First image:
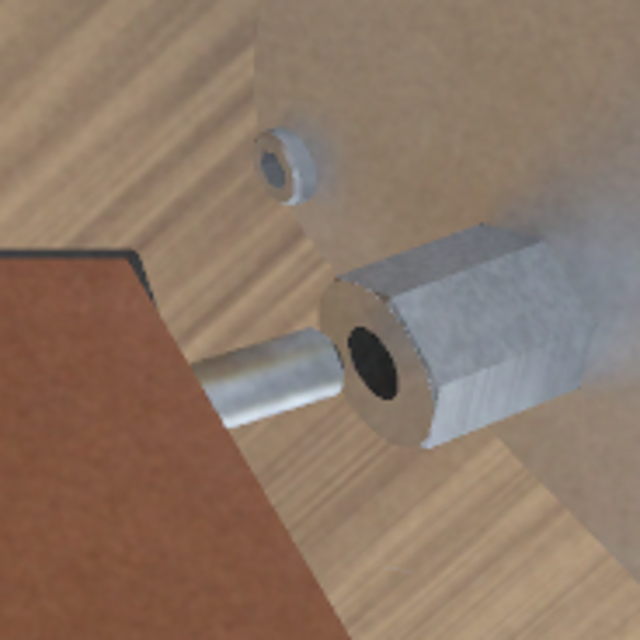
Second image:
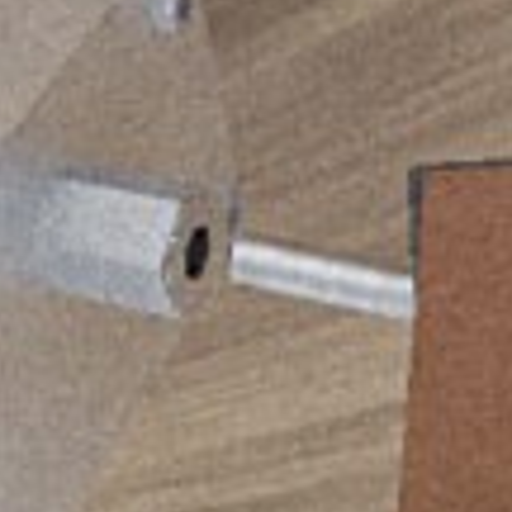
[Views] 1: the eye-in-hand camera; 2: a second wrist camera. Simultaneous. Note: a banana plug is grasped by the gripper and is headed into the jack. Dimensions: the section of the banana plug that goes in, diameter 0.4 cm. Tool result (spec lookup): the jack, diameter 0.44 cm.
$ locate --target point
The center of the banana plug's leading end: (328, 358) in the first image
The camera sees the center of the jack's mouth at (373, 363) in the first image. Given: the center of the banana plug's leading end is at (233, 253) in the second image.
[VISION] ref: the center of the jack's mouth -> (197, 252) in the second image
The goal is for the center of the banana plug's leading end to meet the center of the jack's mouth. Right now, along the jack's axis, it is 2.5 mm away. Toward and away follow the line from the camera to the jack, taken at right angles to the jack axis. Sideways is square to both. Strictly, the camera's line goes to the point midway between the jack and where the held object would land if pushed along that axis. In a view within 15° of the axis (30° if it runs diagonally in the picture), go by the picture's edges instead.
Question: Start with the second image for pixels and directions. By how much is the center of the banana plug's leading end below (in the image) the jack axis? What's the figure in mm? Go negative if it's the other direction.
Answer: -0.5
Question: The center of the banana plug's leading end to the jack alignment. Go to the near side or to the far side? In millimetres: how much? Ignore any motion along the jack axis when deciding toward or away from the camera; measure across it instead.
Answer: 1.0 mm to the near side
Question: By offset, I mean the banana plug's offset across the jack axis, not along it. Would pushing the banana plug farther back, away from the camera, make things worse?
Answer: Yes
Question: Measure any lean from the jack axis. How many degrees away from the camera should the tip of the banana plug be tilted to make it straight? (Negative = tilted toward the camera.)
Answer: 3°
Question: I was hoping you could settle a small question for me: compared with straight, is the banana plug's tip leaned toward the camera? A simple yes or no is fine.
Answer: Yes
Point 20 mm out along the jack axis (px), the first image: (81, 474)
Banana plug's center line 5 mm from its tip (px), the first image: (257, 380)
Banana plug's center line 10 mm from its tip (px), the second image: (359, 282)
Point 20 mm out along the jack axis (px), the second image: (452, 299)
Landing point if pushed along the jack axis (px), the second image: (203, 247)
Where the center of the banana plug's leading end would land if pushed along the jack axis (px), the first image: (363, 345)
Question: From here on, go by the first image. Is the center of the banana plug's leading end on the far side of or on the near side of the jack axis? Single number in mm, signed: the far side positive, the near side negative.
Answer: 0.2
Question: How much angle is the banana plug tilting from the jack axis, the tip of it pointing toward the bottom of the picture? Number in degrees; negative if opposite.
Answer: 3
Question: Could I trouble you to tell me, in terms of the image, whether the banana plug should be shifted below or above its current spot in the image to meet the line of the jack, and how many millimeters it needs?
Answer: Below, 1.1 mm
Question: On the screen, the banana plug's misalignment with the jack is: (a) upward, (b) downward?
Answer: (a) upward
